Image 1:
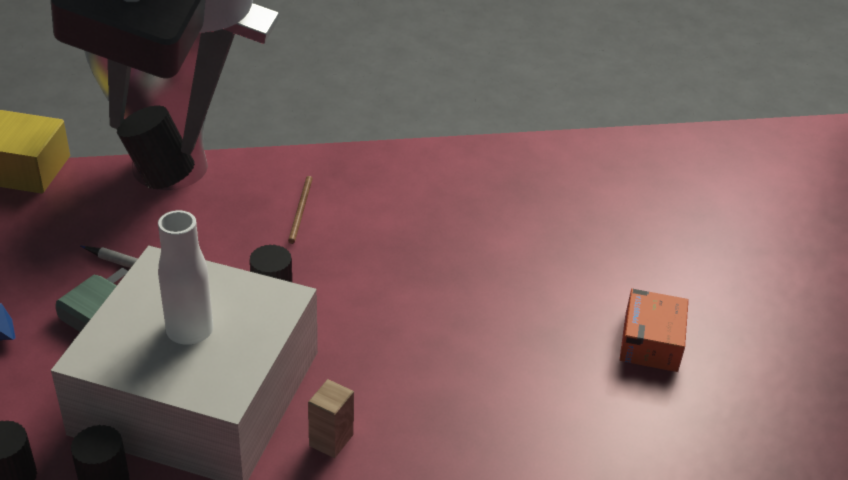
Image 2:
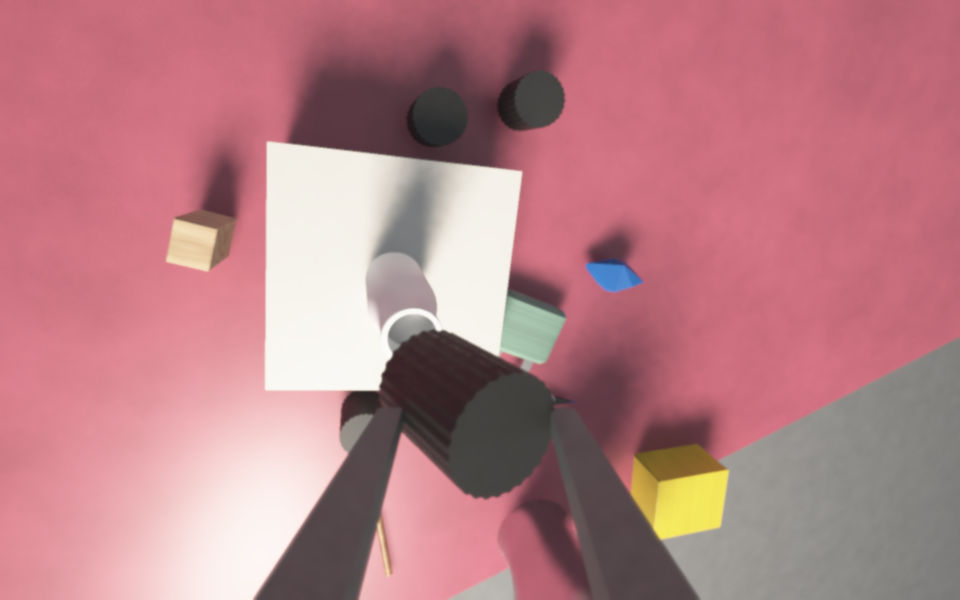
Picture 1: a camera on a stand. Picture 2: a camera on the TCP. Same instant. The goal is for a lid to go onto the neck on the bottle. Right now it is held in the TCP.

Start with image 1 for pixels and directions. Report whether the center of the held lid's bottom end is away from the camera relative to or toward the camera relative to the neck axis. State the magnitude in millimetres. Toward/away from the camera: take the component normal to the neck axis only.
0.2 mm toward
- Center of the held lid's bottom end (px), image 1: (170, 172)
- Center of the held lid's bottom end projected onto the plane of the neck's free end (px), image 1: (176, 222)
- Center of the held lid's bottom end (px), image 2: (428, 380)

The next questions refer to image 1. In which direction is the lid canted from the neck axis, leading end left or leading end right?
Right
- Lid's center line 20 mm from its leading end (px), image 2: (473, 412)
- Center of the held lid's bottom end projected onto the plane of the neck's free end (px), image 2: (413, 336)
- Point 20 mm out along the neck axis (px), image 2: (421, 362)
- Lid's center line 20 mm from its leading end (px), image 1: (152, 140)
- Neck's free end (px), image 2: (412, 337)
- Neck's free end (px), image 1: (176, 221)
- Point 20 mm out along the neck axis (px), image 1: (173, 191)

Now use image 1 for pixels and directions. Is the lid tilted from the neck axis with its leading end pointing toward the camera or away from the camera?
Toward

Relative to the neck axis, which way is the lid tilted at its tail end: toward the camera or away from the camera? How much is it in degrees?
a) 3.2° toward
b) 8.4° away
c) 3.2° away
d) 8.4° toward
b
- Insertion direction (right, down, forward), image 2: [-0.23, -0.26, 0.94]
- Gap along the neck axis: 32.0 mm
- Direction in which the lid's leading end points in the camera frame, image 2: [-0.56, -0.21, 0.80]
